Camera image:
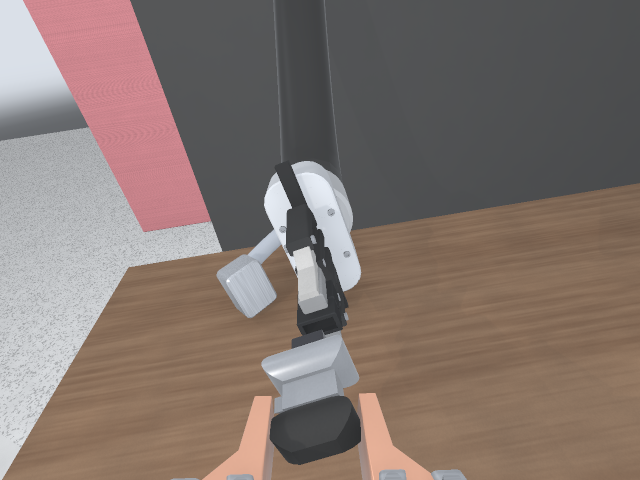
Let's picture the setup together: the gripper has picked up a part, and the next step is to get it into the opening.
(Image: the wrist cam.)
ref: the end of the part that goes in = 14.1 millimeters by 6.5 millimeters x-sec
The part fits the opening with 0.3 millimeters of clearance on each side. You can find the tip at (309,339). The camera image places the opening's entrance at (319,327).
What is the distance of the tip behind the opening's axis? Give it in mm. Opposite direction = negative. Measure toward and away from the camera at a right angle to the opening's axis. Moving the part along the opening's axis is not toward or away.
-0.8

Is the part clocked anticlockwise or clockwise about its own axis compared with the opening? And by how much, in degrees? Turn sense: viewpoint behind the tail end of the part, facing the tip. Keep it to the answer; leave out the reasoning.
clockwise, 1°

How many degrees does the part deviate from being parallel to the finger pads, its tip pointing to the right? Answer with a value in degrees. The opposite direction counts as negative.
-3

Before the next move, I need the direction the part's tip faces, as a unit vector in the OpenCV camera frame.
[-0.08, -0.48, 0.87]

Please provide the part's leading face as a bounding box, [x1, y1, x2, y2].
[292, 329, 326, 348]

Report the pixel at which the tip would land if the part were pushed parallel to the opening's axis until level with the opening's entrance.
(309,326)

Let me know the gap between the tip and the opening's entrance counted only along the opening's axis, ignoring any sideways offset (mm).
7.7 mm

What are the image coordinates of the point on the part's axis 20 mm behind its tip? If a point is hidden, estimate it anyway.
(312,378)

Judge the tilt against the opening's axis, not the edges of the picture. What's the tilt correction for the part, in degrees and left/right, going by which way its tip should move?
2° right

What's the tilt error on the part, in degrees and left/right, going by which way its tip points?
2° left

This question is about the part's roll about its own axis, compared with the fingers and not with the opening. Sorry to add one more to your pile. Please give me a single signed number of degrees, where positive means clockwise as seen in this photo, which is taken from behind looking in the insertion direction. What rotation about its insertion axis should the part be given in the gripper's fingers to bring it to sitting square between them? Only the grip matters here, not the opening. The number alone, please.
19

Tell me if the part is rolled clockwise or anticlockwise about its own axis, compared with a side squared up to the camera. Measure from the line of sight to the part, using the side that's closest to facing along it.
anticlockwise
